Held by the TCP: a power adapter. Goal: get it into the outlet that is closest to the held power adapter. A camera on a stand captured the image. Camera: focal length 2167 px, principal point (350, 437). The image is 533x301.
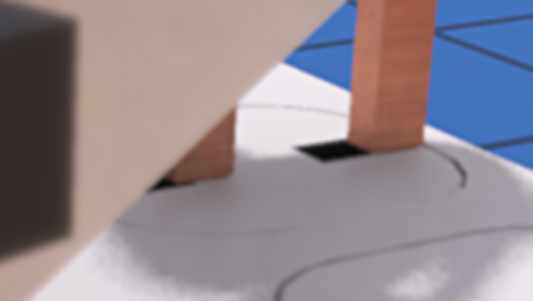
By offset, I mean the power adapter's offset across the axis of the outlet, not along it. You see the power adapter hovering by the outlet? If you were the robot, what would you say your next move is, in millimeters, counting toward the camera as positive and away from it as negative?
+1.5 mm
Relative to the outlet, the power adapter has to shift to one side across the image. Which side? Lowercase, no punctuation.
left
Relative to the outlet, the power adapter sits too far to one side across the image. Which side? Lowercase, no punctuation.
right
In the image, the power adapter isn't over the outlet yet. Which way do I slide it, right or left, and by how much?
Left, 4.3 mm
